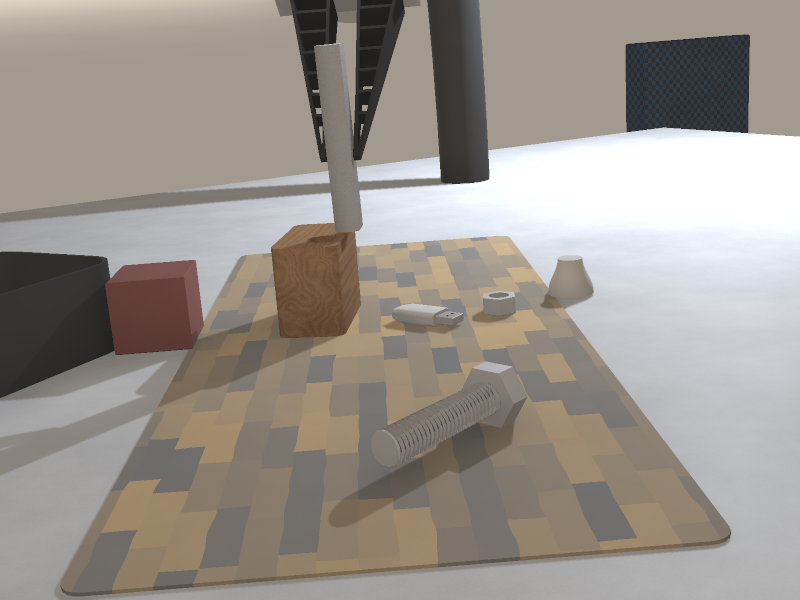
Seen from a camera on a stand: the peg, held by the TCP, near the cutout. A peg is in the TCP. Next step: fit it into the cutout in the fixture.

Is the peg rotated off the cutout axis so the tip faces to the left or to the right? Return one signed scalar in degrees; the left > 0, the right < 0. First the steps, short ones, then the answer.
Tip at [351, 228]
50 mm back along its center line: [342, 146]
If it were straight, that would be at [345, 145]
The difference has a component of 2.4 px to the left
At about 1.69 px/mm, that's 2.4 / 1.69 = 1.4 mm
Its upper end leans asin(1.4 / 50) = 2° that way, so its tip points to the right
Answer: -2

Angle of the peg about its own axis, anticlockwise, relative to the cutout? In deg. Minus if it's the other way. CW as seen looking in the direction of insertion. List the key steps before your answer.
Across its tip, its midline runs from [338, 229] to [364, 227]
Matched to the cutout, that would run from [338, 229] to [364, 227]
So it's rolled about 0°
Answer: 0

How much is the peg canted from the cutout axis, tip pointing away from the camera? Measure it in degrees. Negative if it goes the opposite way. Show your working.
If it were straight, the peg would be seen about 80° from end-on
It's seen about 79° from end-on
Its upper end leans 80 - 79 = 1° nearer to the camera, so its tip points further from the camera
Answer: +1

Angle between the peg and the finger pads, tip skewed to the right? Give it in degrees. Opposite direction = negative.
+1

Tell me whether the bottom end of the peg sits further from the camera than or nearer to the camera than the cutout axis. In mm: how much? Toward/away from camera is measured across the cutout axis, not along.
Unclear from this view: somewhere between 7.0 mm further and 21.0 mm further. A closer look or another angle would help.

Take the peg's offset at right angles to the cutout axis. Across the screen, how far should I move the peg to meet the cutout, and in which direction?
17.0 mm to the left

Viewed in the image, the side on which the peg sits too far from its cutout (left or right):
Right

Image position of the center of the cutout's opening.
[324, 239]

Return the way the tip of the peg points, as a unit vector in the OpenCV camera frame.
[0.09, 0.96, 0.27]

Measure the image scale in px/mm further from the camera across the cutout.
0.3

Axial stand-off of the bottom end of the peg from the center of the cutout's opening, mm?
3.0 mm

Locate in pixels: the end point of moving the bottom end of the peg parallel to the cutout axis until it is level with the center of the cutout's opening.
[352, 233]
